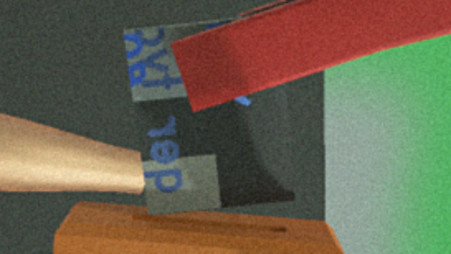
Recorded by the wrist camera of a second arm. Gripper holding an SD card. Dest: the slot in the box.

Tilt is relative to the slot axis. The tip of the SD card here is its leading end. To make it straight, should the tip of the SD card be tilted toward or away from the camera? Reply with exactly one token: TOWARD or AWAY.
TOWARD
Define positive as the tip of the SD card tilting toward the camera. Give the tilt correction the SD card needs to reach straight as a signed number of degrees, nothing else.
16
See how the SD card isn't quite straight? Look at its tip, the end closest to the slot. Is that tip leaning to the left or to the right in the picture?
Right
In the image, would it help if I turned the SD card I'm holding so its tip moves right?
No
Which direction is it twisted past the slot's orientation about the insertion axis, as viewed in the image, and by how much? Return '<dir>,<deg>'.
counterclockwise,3
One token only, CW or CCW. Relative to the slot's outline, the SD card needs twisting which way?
CW
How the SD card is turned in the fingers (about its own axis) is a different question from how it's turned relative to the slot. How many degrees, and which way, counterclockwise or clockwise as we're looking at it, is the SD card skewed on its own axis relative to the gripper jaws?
3 degrees clockwise
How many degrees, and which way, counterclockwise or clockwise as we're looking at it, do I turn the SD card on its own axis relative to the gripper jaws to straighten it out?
3 degrees counterclockwise
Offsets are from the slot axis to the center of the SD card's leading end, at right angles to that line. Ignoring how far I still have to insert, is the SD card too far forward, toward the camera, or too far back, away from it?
It's too far back.
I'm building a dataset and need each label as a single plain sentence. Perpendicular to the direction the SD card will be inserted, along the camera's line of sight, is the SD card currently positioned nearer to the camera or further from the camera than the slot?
It is positioned further from the camera.
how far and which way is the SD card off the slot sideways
1.9 mm right
